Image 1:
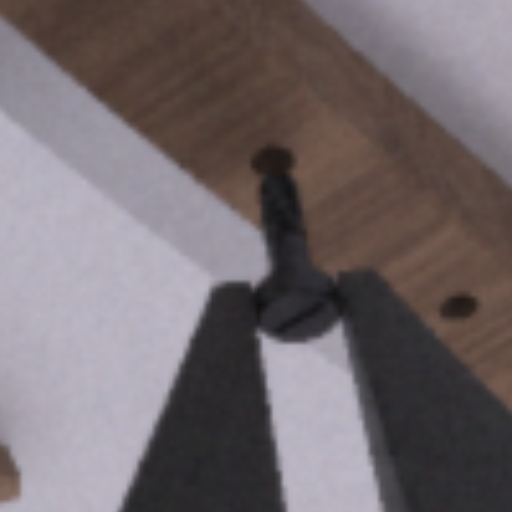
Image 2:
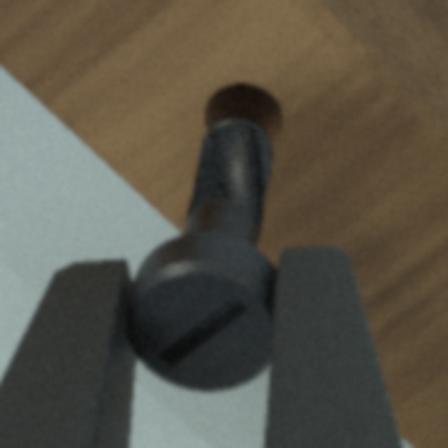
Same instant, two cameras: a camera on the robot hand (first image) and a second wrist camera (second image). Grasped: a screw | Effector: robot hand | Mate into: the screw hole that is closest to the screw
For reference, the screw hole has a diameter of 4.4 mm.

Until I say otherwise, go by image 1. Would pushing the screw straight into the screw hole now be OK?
Yes. It's lined up and straight, so guide it straight in.
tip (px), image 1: (277, 185)
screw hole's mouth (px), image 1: (273, 162)
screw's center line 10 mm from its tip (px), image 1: (288, 254)
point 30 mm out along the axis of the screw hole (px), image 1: (307, 382)
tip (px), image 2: (237, 149)
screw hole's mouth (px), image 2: (243, 118)
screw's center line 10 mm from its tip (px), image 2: (219, 242)
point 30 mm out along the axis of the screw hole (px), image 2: (189, 421)
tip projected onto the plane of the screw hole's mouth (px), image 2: (243, 118)
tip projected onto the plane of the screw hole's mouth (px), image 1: (273, 161)
